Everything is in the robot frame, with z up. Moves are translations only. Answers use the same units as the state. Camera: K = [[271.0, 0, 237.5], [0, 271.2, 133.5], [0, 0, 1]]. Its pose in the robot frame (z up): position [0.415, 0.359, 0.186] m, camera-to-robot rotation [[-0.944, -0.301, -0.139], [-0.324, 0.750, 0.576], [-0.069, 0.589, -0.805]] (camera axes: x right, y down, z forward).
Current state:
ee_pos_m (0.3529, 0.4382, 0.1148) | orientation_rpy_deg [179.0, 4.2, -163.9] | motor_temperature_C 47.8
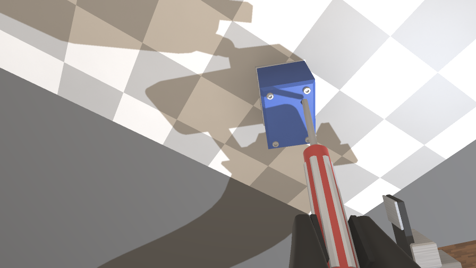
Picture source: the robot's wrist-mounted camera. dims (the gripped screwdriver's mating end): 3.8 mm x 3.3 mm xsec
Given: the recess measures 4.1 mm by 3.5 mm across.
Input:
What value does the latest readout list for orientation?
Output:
[179.0, 4.2, -163.9]
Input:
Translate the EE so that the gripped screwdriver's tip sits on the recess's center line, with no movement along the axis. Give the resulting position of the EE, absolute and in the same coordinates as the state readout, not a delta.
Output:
(0.3519, 0.4404, 0.1148)
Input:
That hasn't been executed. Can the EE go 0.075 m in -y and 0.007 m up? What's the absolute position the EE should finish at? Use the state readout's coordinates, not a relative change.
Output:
(0.3529, 0.3632, 0.1218)
